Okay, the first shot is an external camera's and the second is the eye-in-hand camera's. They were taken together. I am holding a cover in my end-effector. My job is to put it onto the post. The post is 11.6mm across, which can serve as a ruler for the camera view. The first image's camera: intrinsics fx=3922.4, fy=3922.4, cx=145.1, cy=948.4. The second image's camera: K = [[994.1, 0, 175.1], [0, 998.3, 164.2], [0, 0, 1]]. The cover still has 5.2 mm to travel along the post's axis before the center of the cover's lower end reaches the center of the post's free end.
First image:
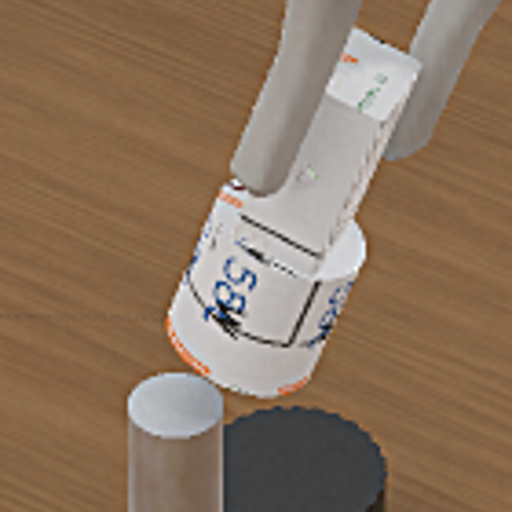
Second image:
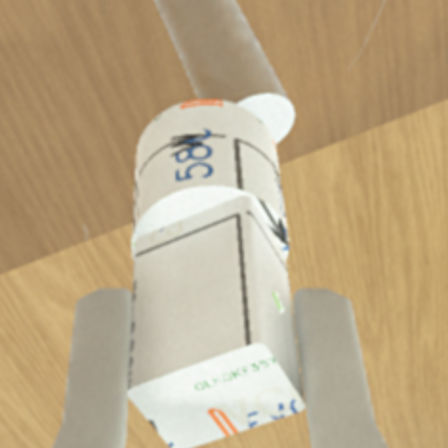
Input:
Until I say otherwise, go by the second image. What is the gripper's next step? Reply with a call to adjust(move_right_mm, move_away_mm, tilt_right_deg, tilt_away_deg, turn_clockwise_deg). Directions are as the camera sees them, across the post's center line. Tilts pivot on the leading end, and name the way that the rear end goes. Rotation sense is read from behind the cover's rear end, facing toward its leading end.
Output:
adjust(7.9, 4.4, 12, 16, 0)
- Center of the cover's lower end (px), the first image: x=239, y=345
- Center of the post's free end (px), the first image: x=175, y=405
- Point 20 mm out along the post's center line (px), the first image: x=174, y=276
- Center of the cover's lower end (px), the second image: x=206, y=156
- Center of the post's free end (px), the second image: x=255, y=125
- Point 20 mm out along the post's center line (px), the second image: x=308, y=232
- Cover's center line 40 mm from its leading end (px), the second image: x=216, y=390
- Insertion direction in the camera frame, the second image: [-0.28, -0.70, 0.65]
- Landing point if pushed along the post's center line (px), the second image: x=194, y=130
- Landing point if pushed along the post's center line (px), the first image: x=238, y=377
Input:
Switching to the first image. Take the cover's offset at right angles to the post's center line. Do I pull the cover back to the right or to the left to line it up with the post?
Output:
left
